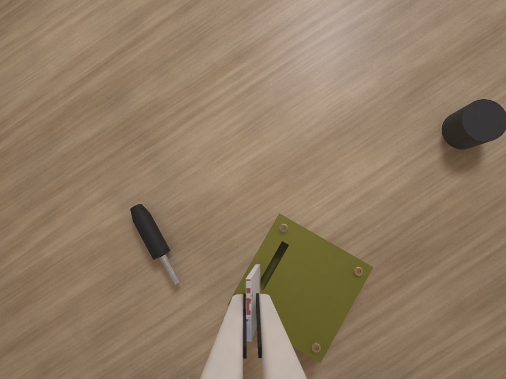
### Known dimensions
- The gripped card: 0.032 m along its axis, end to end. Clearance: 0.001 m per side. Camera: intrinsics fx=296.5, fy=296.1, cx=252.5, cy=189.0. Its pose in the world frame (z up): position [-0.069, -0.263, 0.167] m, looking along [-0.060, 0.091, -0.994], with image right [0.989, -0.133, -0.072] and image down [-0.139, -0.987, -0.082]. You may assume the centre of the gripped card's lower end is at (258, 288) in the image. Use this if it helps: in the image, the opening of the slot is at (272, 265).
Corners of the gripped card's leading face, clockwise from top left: (256, 263), (260, 263), (260, 313), (256, 312)
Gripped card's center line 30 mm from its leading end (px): (249, 308)
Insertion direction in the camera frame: [0.07, 0.08, 0.99]
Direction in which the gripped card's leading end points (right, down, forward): [0.14, 0.06, 0.99]
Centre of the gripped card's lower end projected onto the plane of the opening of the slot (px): (258, 287)

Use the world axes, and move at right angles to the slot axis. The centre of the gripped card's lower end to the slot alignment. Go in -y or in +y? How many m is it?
+y, 0.0097 m

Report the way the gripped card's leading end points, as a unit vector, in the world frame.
[0.07, 0.01, -1.00]

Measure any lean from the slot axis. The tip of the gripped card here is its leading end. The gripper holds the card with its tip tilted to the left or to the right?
The tip is tilted to the right.

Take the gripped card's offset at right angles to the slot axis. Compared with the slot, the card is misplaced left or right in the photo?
Left

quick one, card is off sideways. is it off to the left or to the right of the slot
to the left

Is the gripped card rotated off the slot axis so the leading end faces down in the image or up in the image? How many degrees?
Up, 1.1 deg

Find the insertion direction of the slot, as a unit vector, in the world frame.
[0.00, 0.00, -1.00]

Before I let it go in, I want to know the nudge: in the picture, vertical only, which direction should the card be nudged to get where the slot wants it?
Up

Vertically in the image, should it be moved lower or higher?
Higher

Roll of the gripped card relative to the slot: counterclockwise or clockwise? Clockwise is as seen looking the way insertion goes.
Counterclockwise

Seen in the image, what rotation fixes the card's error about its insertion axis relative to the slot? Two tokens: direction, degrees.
clockwise 30.2
